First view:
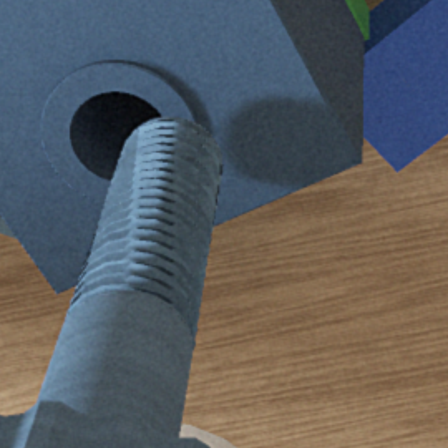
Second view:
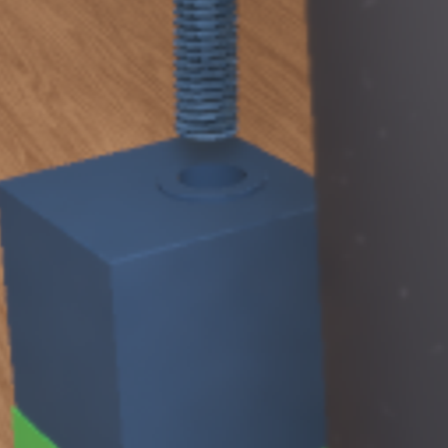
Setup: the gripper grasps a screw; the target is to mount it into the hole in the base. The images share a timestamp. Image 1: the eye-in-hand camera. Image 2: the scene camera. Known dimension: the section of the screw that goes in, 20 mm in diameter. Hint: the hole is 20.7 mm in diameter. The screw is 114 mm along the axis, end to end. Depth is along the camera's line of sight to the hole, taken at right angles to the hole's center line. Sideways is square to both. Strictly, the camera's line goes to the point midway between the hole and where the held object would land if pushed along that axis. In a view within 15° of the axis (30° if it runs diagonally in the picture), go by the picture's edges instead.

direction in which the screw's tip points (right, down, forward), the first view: [-0.03, -0.45, 0.89]
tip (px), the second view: (206, 131)

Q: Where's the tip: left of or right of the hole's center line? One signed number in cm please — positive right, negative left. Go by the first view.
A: 1.13

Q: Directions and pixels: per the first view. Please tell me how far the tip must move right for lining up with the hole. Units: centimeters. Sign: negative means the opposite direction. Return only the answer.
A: -1.13

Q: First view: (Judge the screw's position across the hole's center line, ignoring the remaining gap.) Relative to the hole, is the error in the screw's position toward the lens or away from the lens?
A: Toward the lens

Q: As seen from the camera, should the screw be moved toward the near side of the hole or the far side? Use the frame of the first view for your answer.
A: far
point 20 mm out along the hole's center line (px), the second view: (208, 113)
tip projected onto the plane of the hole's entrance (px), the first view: (181, 138)
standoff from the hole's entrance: 0.97 cm
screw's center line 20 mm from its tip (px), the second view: (205, 67)
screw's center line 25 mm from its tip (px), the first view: (156, 227)

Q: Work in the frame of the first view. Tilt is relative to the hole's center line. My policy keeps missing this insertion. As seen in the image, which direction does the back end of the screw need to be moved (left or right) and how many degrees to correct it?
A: Left, 3.5 degrees

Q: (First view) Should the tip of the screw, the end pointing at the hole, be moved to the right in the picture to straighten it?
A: Yes
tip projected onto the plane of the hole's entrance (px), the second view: (207, 161)
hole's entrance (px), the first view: (120, 138)

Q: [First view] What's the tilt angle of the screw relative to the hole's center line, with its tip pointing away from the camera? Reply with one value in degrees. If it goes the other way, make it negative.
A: -0.9

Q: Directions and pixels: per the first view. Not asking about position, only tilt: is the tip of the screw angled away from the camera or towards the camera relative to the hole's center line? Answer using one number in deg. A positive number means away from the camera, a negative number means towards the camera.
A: -0.9
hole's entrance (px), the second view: (211, 176)
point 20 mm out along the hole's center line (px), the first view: (96, 183)
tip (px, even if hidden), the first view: (173, 159)
